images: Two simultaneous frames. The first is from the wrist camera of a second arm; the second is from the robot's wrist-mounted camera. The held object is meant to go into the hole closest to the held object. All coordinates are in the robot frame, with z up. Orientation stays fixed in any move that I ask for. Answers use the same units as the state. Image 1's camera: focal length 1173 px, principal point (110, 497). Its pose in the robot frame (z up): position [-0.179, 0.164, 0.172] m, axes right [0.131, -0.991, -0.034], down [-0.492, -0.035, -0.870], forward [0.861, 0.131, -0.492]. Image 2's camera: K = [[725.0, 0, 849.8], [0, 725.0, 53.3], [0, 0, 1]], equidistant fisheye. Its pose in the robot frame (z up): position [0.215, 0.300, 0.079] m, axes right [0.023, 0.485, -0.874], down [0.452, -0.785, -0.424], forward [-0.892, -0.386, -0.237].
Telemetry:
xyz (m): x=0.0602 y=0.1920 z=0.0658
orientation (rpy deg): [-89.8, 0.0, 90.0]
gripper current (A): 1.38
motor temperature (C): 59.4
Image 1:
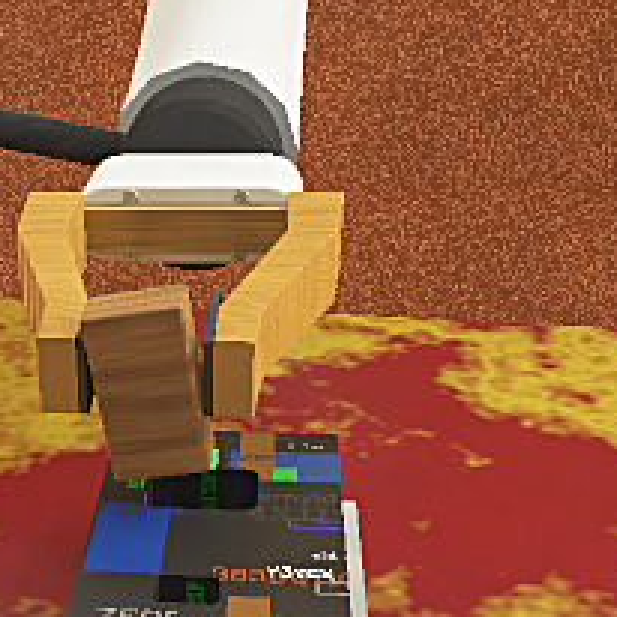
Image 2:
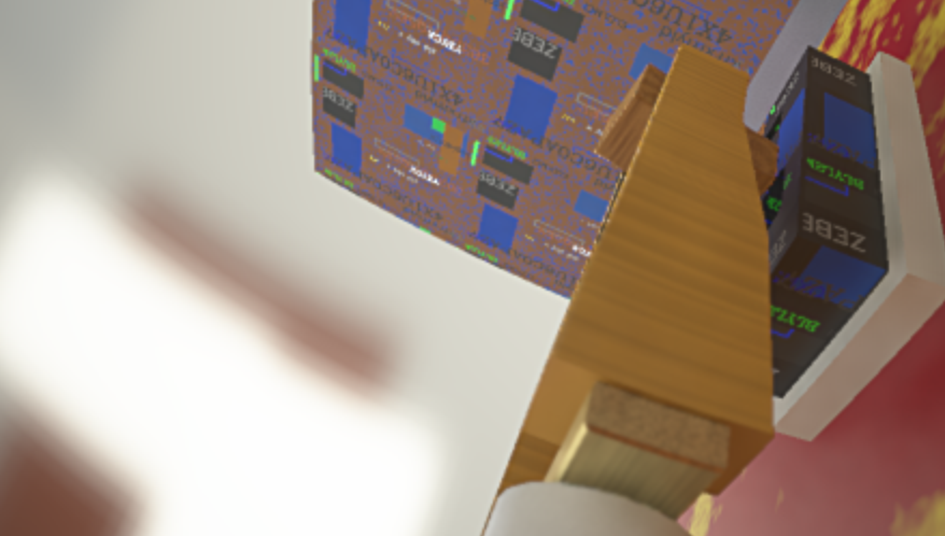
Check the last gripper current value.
1.38 A
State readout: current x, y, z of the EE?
x=0.0602 y=0.1920 z=0.0658
